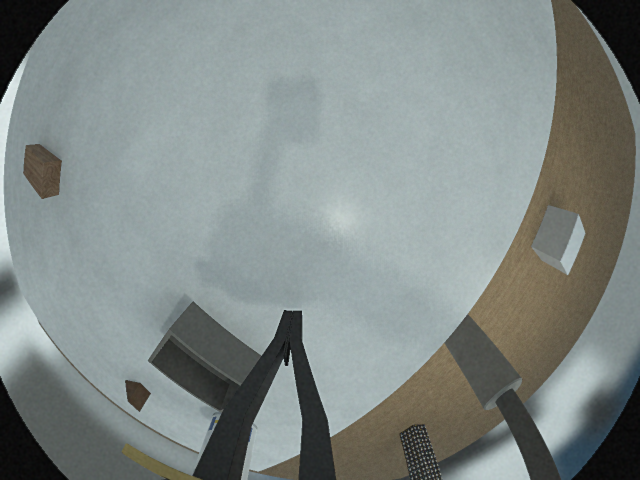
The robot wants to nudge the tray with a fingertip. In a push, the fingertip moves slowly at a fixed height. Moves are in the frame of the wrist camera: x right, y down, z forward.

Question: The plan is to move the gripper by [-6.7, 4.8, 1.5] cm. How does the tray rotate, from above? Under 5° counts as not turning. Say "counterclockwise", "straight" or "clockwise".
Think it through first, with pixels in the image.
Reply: The push goes from [293, 315] to [224, 353].
In the image, it goes mostly left.
The center of mass is at [207, 361].
The push's line passes through the center of mass.
Pushing left, through the center of mass, slides it with almost no turn.
Answer: straight

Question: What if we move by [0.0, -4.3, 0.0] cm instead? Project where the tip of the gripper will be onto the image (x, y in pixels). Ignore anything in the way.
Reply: [292, 257]

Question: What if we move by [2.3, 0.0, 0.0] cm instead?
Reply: [325, 316]
